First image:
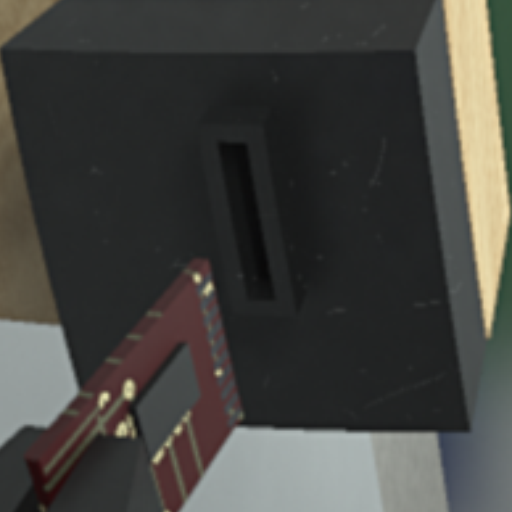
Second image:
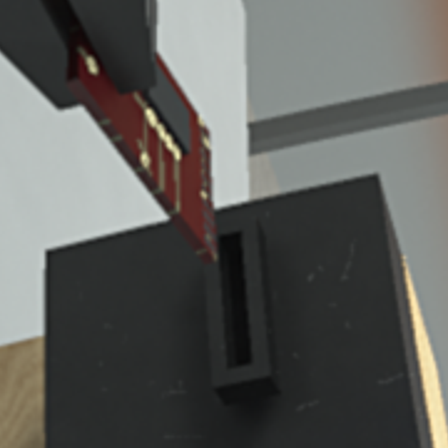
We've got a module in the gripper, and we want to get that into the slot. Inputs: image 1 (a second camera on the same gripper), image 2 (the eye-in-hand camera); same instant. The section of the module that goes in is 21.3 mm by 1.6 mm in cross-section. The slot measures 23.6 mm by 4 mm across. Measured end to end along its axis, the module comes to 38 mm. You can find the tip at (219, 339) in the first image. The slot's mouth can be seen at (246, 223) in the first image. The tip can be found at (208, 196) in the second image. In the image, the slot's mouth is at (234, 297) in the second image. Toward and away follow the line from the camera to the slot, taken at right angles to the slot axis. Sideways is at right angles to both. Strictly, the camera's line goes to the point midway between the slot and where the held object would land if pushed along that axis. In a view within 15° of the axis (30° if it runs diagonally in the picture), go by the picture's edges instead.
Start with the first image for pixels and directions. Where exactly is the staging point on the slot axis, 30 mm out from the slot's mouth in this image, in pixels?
(177, 347)

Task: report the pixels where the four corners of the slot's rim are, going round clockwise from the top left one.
(216, 141), (246, 142), (276, 301), (247, 300)

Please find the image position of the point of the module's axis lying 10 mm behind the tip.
(183, 387)

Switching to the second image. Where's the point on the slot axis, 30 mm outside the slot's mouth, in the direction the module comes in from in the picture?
(174, 180)

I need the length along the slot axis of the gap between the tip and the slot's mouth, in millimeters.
26

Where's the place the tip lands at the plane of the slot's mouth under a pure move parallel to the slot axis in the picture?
(257, 298)

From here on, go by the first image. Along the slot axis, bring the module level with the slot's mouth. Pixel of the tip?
(274, 230)

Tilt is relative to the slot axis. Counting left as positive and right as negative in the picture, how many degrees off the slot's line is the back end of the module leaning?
6°

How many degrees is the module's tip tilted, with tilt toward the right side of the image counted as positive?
6°

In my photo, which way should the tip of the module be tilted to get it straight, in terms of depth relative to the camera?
Away from the camera

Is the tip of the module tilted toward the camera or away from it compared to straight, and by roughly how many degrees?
Toward the camera, 4°

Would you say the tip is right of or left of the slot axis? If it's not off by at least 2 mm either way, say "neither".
Right

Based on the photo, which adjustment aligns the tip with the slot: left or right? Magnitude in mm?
4 mm left

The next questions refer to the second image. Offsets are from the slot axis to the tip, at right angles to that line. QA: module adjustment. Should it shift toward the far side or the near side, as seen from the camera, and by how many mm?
Far side, 2 mm
